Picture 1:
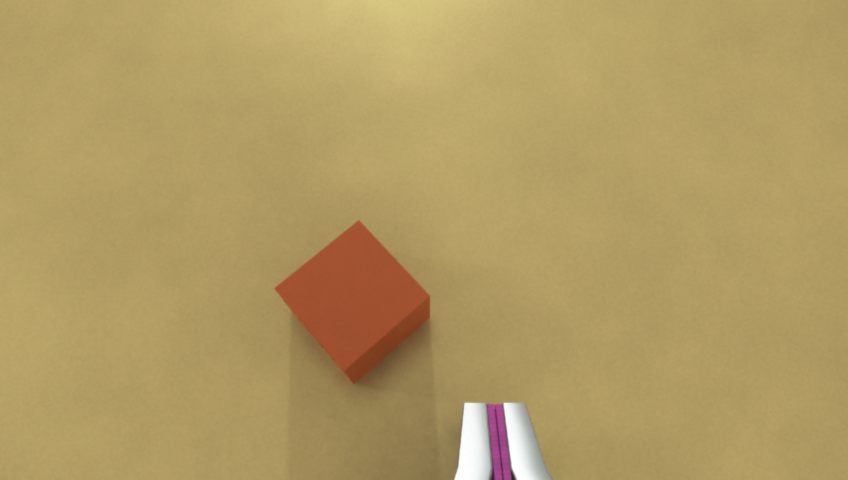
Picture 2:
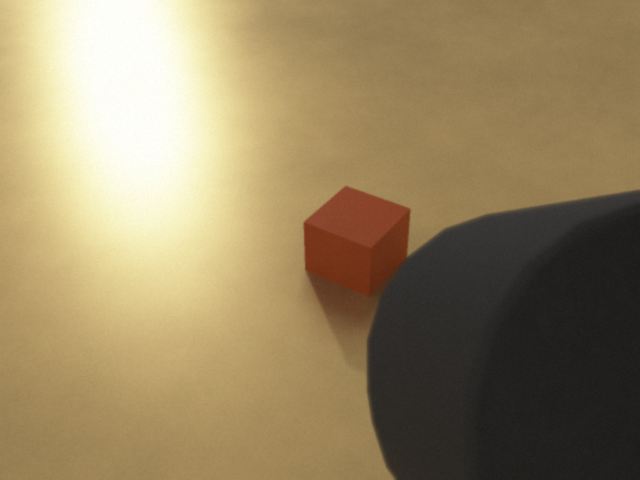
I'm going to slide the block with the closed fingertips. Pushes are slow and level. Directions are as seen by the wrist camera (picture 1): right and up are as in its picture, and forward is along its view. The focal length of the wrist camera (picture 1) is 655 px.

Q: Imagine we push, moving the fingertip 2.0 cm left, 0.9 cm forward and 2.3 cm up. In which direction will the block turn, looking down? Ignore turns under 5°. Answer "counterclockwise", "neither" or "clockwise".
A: counterclockwise

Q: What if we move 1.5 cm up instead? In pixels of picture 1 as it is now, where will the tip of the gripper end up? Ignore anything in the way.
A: (492, 362)
